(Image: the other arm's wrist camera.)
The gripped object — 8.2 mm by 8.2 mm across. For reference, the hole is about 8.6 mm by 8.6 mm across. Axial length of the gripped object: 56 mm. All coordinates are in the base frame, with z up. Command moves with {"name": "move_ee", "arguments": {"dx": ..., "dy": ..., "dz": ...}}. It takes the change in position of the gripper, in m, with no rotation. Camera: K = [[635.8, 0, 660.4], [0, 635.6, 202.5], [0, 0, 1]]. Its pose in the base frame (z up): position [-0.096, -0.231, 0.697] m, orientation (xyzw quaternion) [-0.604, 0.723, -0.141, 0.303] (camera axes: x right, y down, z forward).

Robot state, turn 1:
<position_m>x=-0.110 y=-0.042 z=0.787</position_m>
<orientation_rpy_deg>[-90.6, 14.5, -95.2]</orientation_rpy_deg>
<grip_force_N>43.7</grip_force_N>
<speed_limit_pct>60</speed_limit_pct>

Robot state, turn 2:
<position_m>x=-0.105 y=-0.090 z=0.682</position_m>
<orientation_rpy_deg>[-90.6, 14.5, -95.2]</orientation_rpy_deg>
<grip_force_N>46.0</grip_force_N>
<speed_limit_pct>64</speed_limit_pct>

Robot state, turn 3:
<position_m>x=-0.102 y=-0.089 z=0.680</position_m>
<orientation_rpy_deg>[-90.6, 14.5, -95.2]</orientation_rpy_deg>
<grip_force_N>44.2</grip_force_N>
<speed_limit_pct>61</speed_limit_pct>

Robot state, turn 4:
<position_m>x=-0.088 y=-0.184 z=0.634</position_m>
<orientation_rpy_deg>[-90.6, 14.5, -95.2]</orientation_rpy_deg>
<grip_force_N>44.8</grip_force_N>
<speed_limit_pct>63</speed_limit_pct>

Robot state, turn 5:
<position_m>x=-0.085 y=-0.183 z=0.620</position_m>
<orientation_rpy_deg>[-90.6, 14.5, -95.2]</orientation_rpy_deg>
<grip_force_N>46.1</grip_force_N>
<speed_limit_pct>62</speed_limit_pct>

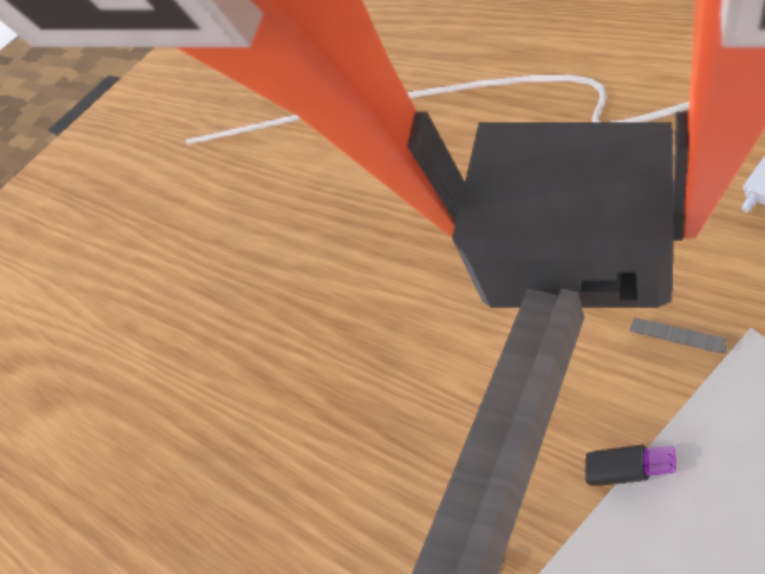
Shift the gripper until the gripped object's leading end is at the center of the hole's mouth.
{"name": "move_ee", "arguments": {"dx": 0.001, "dy": -0.008, "dz": -0.001}}

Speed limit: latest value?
62%

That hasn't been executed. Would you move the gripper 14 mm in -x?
{"name": "move_ee", "arguments": {"dx": -0.014, "dy": 0.000, "dz": 0.000}}
